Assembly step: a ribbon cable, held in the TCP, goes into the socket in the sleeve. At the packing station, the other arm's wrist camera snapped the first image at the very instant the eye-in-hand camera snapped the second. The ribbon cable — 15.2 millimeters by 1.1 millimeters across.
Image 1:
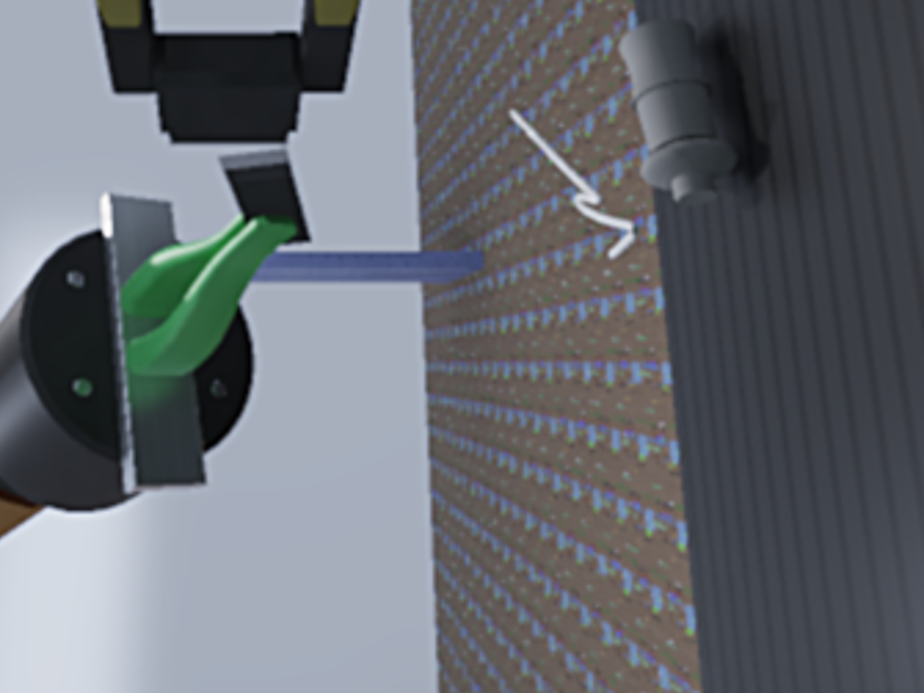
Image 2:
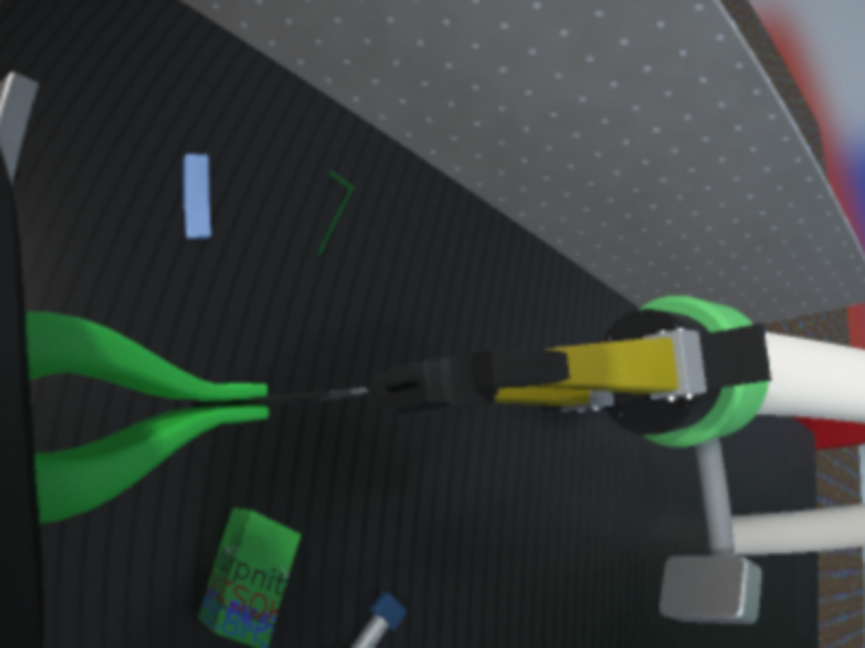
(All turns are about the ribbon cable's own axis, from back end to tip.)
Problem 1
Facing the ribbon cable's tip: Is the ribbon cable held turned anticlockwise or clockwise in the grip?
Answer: Clockwise
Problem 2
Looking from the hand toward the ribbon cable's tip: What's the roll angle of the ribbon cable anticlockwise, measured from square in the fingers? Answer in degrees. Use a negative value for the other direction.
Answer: 7
